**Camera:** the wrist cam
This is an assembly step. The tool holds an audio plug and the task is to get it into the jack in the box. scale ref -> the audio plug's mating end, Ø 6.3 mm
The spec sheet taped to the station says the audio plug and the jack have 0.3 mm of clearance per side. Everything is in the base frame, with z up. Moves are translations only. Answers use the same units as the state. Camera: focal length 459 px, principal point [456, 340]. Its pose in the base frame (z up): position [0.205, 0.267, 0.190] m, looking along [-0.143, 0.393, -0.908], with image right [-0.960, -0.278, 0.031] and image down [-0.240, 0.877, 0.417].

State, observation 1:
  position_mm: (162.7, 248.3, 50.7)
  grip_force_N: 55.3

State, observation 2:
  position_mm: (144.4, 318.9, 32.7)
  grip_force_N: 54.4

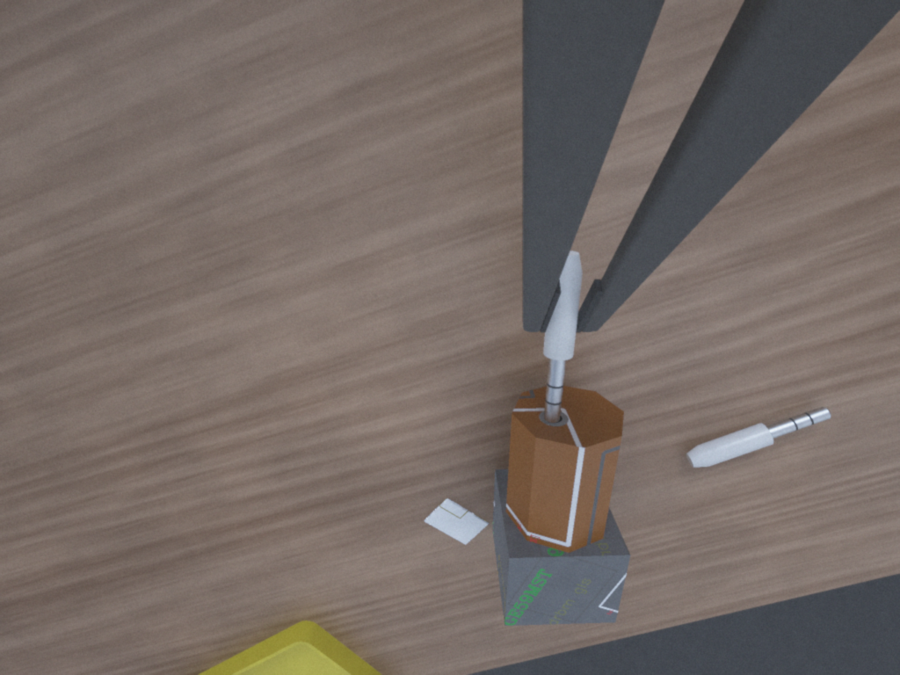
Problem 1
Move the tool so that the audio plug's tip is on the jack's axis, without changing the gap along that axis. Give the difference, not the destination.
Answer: (-1.3, -0.4, -1.9)
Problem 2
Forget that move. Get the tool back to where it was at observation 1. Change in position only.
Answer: (18.3, -70.6, 18.0)
